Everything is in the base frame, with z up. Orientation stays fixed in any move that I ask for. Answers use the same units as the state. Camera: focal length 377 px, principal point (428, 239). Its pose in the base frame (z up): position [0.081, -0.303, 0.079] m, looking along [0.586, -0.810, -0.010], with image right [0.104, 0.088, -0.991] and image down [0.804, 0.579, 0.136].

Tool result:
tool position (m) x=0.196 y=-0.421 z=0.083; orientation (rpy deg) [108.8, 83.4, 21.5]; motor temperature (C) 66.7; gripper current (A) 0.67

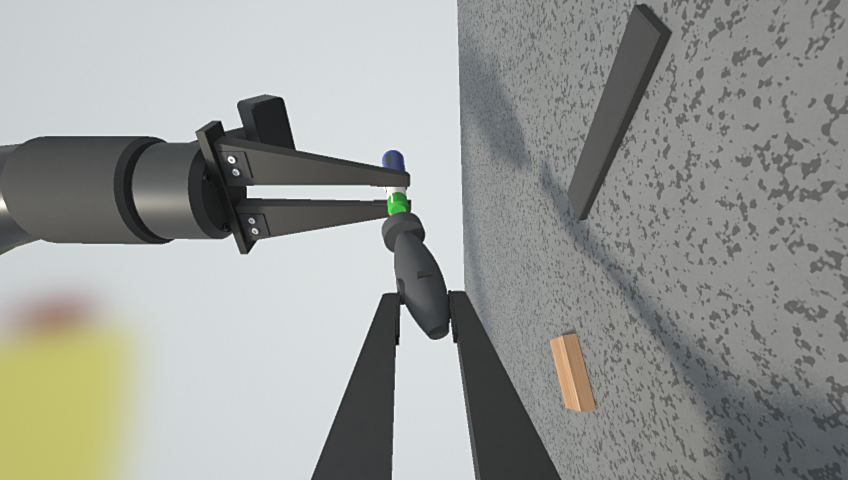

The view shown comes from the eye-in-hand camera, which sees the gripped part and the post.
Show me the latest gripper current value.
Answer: 0.67 A
